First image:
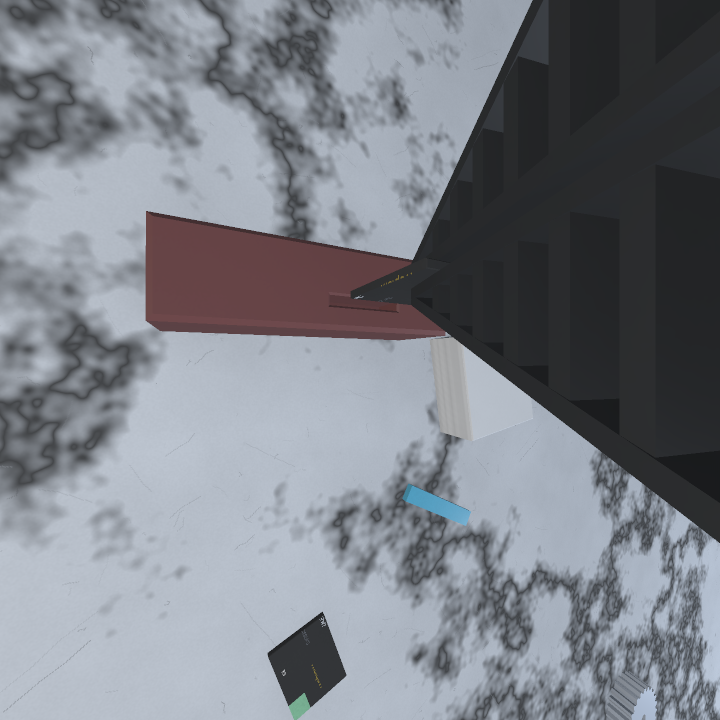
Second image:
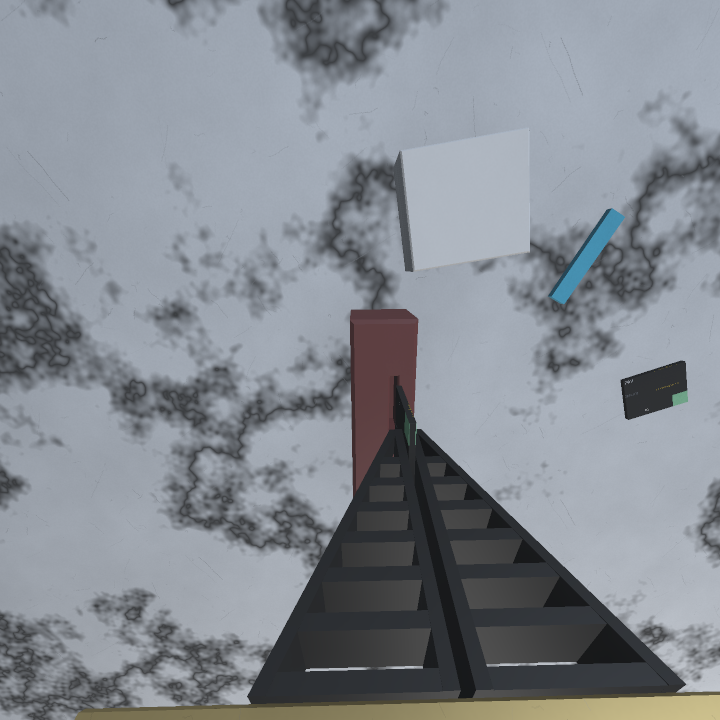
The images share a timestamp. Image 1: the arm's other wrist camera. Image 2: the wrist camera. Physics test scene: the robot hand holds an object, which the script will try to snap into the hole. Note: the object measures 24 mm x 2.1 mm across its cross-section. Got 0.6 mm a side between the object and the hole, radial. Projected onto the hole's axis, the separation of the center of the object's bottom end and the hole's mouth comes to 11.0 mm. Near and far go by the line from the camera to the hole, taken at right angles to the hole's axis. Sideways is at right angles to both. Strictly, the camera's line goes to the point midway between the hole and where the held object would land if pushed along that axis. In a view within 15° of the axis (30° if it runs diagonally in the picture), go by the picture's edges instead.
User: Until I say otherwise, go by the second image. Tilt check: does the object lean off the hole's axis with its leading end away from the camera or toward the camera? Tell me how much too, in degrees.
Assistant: Away, 2°
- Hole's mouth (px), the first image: (366, 303)
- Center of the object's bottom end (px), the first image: (385, 299)
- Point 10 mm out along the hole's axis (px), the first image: (381, 297)
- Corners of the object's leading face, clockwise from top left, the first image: (350, 291), (417, 299), (417, 305), (350, 298)
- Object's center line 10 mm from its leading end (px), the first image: (406, 292)
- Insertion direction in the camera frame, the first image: [-0.46, 0.00, 0.89]
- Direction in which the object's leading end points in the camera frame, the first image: [-0.48, 0.01, 0.88]
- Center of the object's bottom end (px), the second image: (398, 414)
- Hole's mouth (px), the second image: (393, 404)
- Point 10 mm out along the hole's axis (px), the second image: (396, 415)
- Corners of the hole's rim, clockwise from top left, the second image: (389, 376), (397, 376), (396, 431), (388, 431)
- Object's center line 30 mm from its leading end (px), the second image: (410, 457)
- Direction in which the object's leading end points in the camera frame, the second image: [0.00, -0.25, 0.97]
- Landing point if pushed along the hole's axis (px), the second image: (394, 402)
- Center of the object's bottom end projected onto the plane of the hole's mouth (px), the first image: (368, 304)
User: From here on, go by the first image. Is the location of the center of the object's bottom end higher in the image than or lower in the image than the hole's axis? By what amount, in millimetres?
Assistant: Lower, 0.8 mm
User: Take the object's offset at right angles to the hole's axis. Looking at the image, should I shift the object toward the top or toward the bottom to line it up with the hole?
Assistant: Shift it toward the top of the image.
